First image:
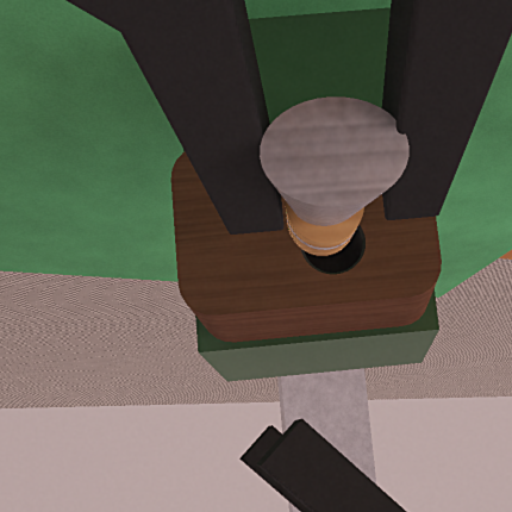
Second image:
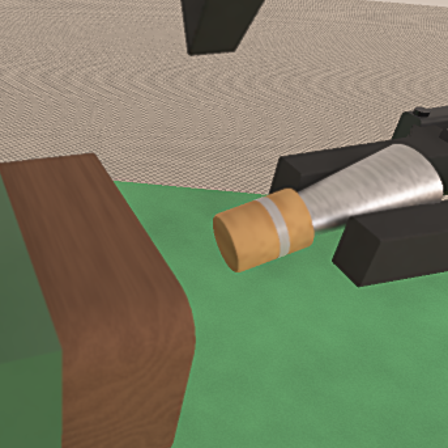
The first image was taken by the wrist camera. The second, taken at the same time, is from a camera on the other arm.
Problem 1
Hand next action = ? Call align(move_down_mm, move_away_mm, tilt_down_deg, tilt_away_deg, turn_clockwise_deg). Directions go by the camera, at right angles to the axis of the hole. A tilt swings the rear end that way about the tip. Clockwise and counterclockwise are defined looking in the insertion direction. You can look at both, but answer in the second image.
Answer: align(5.7, 1.9, 10, 14, 0)
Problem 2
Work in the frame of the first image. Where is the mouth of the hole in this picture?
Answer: (333,242)
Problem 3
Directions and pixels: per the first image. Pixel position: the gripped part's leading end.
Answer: (321,220)
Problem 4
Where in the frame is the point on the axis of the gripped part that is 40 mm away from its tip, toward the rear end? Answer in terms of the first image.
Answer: (331,171)
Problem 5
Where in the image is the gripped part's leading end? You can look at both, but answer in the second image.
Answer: (225,244)
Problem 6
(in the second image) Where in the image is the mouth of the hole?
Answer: (136,285)
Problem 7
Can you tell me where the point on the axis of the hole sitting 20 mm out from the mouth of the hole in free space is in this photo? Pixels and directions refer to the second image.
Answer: (213,270)
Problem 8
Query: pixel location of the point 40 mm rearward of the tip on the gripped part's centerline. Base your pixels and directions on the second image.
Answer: (376,188)
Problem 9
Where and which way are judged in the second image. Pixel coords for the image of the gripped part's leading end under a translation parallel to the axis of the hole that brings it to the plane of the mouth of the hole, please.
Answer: (134,260)
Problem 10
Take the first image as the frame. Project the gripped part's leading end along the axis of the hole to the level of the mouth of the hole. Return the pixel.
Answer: (325,263)
